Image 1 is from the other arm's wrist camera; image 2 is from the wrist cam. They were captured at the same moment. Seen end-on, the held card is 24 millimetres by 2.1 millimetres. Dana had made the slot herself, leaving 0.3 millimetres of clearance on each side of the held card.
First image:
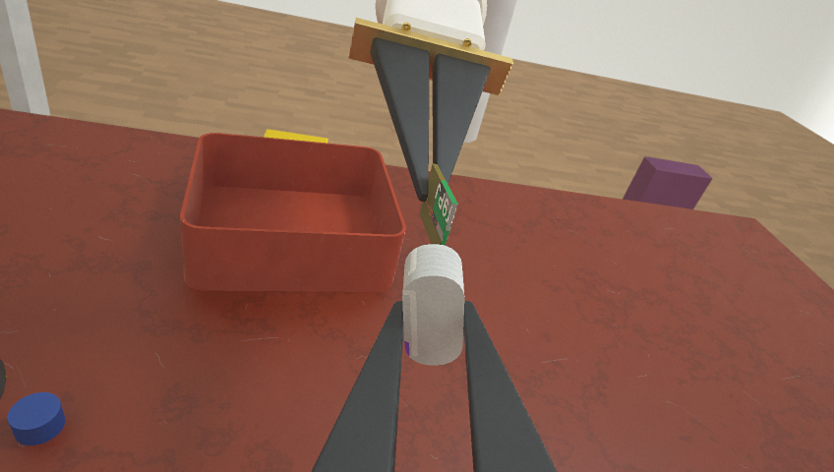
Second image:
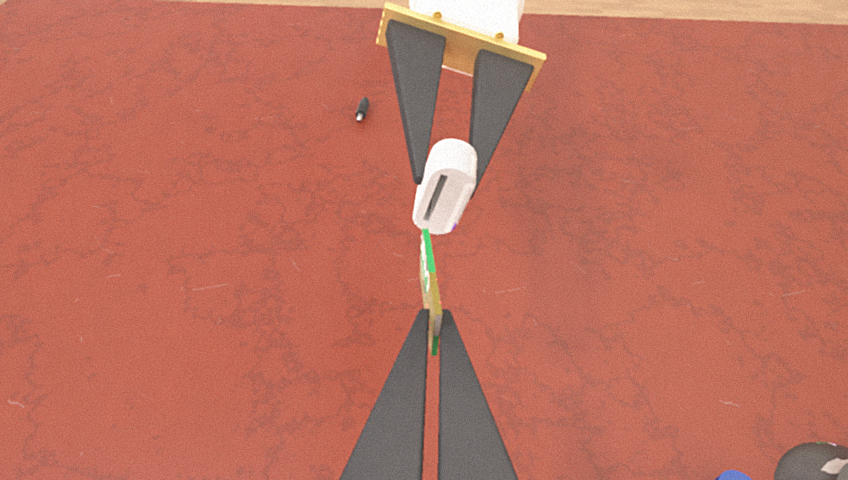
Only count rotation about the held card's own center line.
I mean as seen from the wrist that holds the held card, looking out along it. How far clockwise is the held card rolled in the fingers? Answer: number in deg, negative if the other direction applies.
+2
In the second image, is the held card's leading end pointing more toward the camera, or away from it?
Away
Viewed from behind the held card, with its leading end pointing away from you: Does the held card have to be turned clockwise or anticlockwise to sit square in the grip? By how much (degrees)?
Anticlockwise, 2°
